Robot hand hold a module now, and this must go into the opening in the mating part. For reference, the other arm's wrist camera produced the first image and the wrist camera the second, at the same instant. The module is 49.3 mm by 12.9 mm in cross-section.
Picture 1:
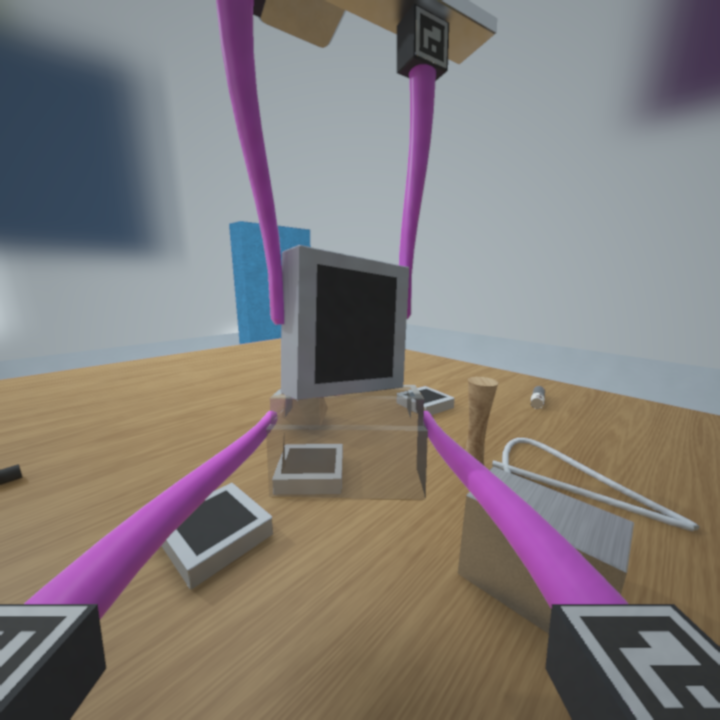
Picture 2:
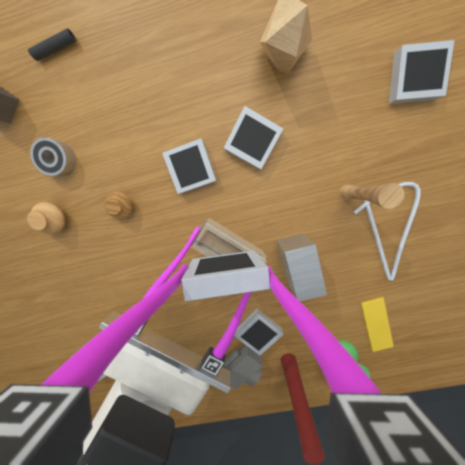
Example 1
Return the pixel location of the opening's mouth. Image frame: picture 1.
[348, 390]
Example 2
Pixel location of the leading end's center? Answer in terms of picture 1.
[346, 390]
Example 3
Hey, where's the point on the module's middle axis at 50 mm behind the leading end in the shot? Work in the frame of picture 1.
[350, 259]
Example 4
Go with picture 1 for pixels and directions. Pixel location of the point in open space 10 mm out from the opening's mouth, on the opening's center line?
[348, 366]
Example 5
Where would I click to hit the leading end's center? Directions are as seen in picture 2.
[224, 262]
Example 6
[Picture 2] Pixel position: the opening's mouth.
[229, 254]
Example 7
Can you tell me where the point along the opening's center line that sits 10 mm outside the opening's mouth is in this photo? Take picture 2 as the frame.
[229, 258]
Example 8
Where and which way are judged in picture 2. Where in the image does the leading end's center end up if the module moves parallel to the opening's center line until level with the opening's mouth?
[224, 261]
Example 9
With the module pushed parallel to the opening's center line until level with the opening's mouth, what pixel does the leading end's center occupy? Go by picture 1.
[346, 394]
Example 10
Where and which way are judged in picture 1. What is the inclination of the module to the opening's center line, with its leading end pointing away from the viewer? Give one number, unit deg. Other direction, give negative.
-3.1
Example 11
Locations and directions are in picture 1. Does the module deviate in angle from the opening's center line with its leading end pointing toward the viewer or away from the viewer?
Toward
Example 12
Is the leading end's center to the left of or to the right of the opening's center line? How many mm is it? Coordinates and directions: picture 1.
Left, 0.6 mm
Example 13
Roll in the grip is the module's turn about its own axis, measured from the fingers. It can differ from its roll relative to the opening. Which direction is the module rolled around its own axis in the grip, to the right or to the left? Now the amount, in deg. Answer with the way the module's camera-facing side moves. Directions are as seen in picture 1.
Right, 8.1 degrees
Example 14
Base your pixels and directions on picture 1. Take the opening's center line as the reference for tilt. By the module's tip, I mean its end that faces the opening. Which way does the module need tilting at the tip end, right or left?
Right
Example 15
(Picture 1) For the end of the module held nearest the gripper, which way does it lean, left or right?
right
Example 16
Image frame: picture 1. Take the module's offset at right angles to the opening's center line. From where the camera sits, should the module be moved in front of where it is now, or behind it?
behind
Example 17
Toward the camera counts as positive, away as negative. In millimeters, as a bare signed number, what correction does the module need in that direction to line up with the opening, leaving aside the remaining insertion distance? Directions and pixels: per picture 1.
-6.9
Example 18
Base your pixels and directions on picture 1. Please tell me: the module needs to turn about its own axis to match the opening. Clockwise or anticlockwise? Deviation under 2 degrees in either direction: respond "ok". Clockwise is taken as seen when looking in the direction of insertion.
Clockwise
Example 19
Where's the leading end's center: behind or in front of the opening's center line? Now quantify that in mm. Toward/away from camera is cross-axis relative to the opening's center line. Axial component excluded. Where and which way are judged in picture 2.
Behind, 6.0 mm
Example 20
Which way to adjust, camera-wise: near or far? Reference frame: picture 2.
Near.
